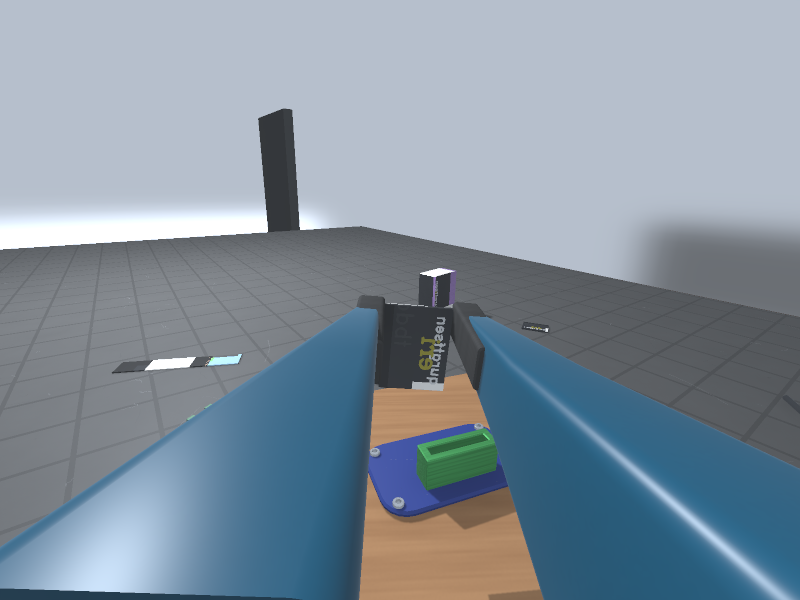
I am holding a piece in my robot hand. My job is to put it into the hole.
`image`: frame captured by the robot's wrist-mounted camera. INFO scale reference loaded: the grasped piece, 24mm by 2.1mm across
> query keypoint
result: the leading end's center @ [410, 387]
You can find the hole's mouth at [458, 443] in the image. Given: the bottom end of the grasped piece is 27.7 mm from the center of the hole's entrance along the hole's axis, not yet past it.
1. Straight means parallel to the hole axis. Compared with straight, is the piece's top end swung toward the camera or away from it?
The top end is swung away from the camera.

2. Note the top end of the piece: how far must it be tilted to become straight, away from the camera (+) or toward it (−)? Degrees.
-1.7°

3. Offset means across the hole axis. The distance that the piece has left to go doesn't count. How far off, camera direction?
6.7 mm too close to the camera.

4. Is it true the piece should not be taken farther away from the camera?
No

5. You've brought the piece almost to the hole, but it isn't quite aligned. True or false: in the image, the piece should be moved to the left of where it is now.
False

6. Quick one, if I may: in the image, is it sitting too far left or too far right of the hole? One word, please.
left

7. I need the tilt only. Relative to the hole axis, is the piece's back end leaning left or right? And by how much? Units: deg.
Right, 3.9°

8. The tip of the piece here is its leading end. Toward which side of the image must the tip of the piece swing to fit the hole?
Right

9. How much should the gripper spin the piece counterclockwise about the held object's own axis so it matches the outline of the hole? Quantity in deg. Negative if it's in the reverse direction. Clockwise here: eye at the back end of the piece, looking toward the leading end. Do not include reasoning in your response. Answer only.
19.4

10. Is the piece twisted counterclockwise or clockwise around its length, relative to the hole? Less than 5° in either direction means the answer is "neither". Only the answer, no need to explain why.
Clockwise
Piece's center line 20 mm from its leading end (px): [415, 338]
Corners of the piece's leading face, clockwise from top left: [378, 384], [442, 388], [442, 391], [378, 387]
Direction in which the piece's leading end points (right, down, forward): [-0.09, 0.96, 0.28]
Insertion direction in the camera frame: [-0.02, 0.95, 0.30]
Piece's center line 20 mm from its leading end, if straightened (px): [411, 338]
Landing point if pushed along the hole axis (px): [408, 449]
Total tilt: 4.2°
